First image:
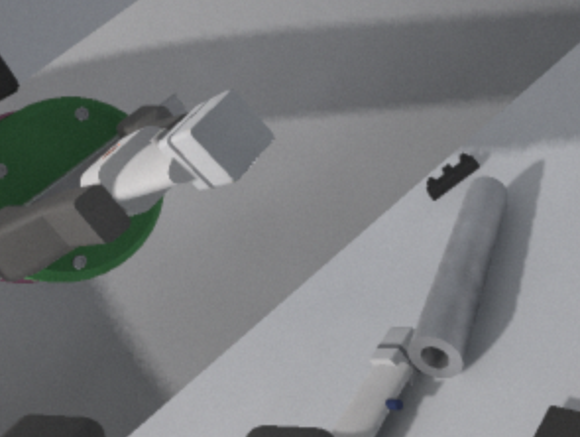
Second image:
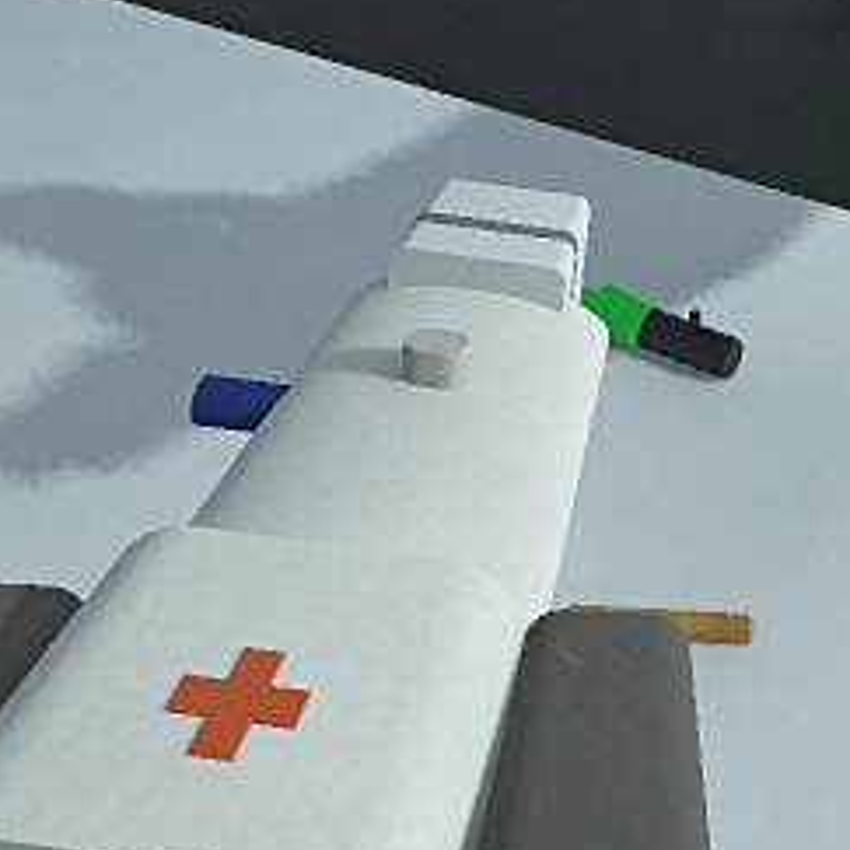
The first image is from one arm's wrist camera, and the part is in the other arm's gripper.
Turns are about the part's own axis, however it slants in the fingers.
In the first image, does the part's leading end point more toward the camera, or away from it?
toward

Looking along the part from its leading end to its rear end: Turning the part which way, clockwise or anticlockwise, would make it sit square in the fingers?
clockwise

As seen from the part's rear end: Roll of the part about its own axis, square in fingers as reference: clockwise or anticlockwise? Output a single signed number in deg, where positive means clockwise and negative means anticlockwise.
+5
